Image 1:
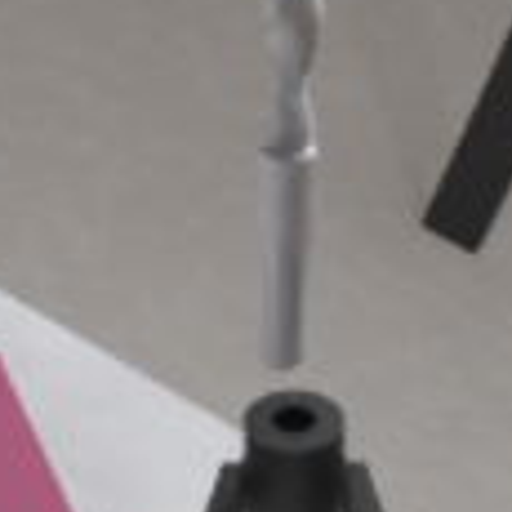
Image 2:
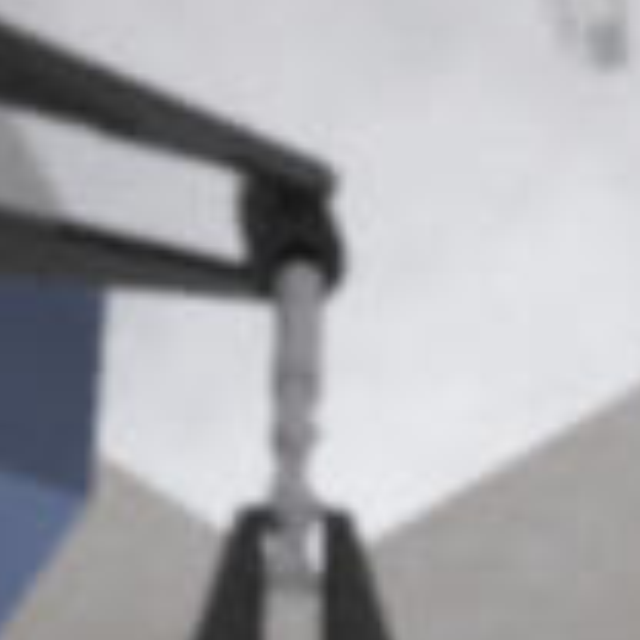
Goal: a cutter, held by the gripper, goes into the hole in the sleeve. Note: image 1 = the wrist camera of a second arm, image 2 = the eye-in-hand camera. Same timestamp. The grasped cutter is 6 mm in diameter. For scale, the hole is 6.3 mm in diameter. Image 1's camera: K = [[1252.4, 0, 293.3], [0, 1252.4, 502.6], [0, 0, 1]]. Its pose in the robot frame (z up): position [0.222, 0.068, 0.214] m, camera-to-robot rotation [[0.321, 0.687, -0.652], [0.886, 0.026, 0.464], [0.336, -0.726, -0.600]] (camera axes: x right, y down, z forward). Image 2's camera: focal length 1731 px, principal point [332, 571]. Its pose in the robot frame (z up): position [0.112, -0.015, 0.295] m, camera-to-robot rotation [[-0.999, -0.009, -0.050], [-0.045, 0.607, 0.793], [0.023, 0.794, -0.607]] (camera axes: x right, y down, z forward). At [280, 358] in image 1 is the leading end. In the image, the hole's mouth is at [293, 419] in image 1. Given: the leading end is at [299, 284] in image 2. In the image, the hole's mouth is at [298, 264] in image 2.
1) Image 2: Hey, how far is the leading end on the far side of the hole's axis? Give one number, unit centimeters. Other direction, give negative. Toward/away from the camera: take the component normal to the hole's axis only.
-0.24
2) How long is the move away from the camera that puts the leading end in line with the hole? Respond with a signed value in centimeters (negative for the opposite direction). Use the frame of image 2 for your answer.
0.24
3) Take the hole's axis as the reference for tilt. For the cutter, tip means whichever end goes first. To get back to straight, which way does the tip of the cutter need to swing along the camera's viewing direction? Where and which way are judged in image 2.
Toward the camera
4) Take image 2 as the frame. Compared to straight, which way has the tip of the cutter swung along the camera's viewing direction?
Away from the camera
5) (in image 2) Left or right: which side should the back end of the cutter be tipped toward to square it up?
Right
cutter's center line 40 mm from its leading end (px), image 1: [290, 62]
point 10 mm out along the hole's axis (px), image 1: [293, 356]
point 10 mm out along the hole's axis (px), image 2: [307, 296]
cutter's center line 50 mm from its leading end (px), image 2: [295, 484]
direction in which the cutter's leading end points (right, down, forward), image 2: [-0.01, -0.55, 0.84]
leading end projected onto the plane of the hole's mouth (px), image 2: [289, 249]
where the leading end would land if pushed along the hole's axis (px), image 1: [281, 428]
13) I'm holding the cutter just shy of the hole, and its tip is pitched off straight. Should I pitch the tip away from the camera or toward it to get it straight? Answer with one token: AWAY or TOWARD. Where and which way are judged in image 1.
TOWARD
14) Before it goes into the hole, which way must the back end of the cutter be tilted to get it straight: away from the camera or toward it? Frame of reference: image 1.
The back end must be tilted 7° away from the camera.
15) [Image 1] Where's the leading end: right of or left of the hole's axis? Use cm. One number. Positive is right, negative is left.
-0.16
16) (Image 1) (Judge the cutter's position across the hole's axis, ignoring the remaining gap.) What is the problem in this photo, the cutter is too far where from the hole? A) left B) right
A
